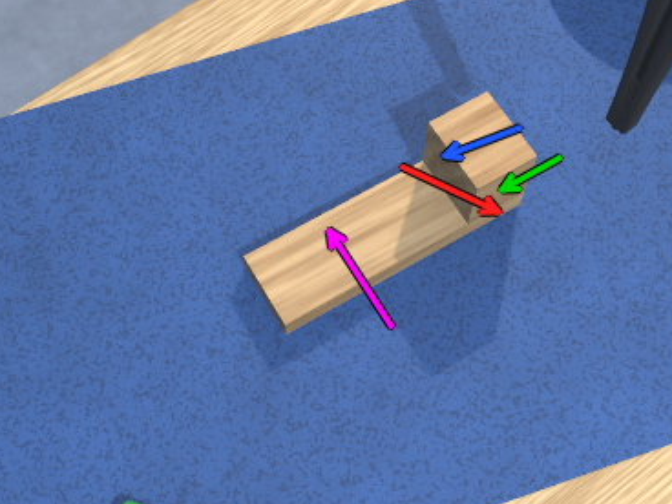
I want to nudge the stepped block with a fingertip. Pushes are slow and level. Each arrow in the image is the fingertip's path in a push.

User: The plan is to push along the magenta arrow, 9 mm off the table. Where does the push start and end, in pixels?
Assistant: From (391, 326) to (329, 231)

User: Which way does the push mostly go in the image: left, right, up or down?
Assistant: up

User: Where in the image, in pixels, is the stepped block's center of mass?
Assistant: (422, 201)

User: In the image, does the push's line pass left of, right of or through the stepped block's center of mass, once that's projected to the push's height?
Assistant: Left of it

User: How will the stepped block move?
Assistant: It slides, and turns clockwise by about 30° (seen from above).
